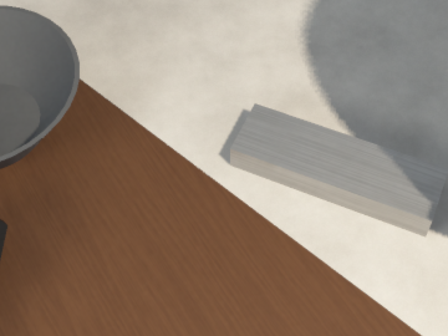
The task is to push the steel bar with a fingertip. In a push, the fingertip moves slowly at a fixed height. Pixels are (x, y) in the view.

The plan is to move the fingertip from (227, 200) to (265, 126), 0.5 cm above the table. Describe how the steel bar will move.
It slides, and turns clockwise by about 25° (seen from above).
